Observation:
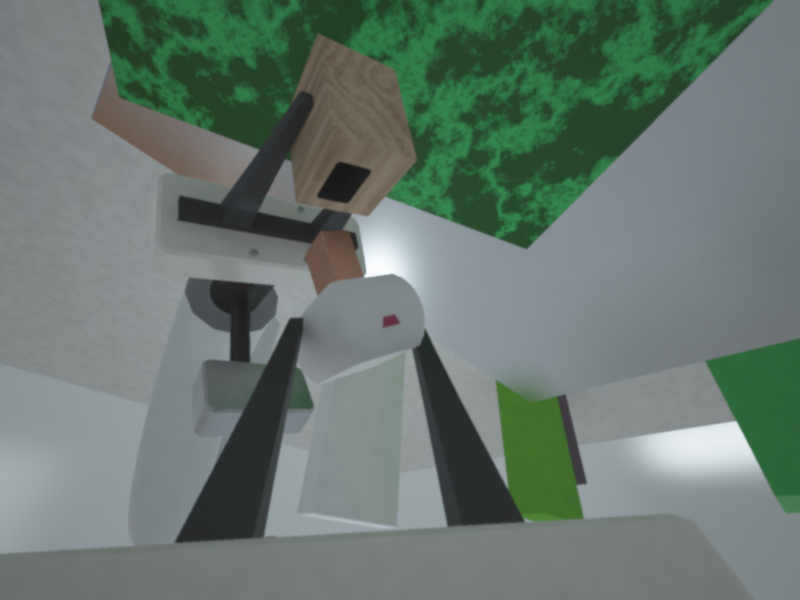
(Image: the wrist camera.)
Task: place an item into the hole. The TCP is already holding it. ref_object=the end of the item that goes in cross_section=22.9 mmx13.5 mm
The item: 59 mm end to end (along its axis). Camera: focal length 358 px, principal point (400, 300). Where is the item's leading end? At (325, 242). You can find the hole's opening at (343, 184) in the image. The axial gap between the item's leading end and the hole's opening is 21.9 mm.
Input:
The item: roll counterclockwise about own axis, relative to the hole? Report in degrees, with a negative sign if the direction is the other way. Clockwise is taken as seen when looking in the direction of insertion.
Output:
2
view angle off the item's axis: 66°
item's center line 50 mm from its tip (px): (359, 346)
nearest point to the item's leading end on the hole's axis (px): (350, 226)

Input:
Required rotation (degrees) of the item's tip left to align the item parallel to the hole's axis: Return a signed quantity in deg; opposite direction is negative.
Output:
-10

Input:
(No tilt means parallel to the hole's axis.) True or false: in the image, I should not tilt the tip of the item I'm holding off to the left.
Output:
True
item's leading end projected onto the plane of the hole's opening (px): (320, 201)
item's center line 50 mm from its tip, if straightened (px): (339, 349)
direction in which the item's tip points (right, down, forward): [-0.33, -0.92, 0.20]

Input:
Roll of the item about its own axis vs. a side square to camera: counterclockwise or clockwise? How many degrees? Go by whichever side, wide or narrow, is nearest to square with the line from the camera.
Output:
clockwise, 28°

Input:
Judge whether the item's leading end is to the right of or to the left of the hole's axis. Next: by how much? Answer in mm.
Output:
left, 12 mm

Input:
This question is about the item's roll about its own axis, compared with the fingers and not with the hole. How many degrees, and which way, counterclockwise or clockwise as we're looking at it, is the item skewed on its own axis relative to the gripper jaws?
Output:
23 degrees clockwise

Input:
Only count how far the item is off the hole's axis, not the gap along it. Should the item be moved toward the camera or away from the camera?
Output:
toward the camera

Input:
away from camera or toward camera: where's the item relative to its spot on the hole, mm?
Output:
away from camera, 11 mm
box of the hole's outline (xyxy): [315, 160, 373, 204]

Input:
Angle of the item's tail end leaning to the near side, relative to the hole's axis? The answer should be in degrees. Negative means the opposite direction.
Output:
-6
